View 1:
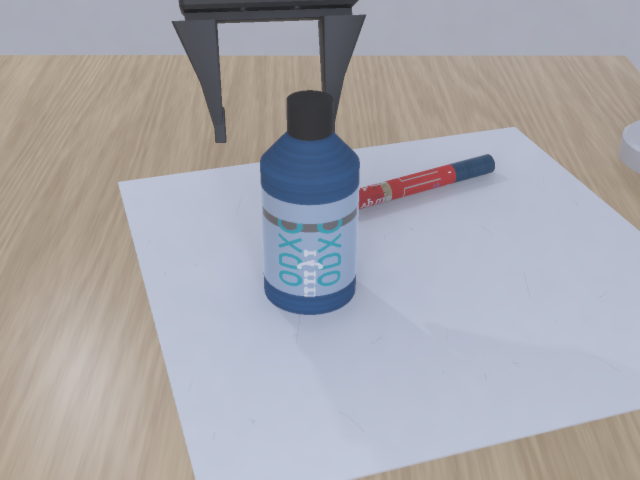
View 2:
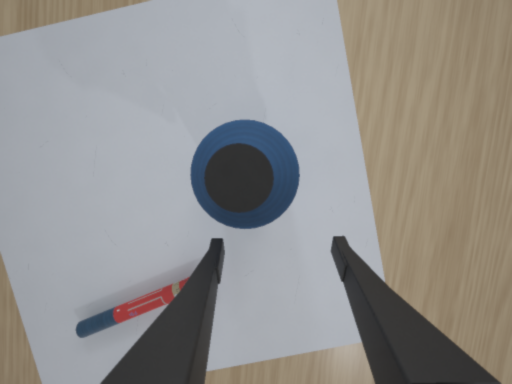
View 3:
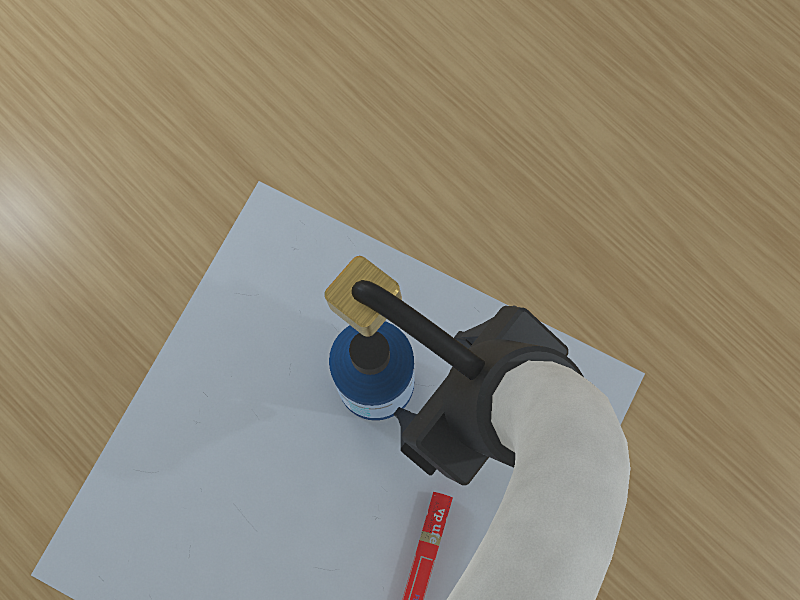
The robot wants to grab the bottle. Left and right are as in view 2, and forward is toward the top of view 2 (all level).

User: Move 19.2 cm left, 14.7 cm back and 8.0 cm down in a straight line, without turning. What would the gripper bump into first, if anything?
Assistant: Nothing
